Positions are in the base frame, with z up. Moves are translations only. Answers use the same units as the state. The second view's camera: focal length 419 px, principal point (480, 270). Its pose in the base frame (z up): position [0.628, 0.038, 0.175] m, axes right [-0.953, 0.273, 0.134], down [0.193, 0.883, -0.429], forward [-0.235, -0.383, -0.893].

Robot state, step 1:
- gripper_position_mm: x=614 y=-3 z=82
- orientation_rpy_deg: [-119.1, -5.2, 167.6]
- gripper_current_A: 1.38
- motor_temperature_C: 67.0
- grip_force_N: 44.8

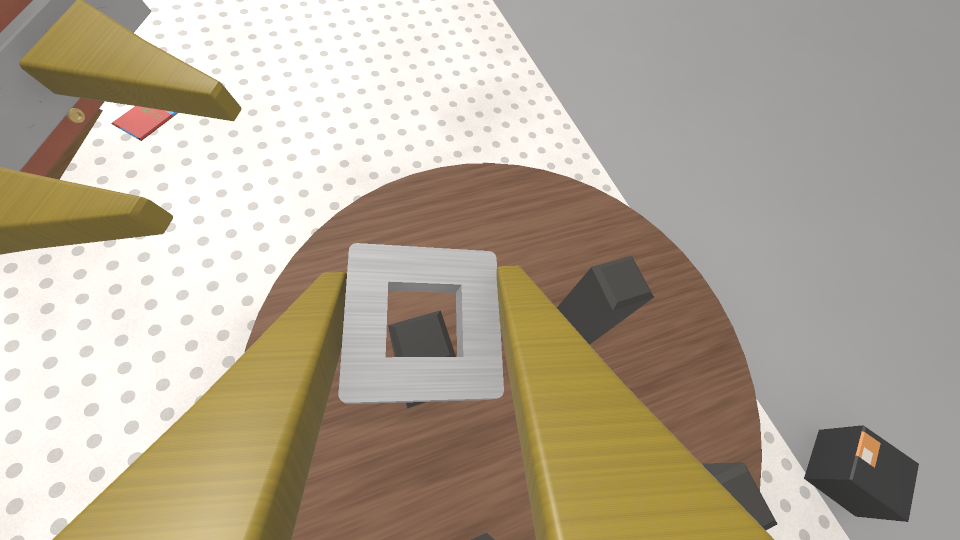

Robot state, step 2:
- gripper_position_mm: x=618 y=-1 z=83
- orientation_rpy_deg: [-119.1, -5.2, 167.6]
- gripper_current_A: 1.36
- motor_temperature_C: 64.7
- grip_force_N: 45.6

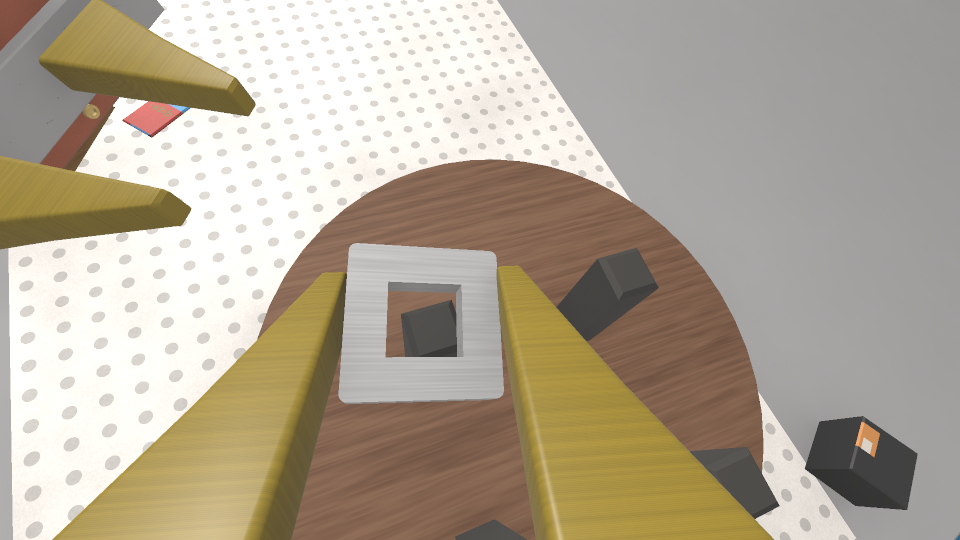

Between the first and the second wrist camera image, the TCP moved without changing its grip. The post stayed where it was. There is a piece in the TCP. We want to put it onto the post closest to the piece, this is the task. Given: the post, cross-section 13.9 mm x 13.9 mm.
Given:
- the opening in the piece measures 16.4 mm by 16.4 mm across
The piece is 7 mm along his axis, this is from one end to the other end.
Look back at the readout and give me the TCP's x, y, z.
x=618 y=-1 z=83
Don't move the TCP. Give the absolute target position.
x=618 y=-1 z=83
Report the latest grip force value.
45.6 N
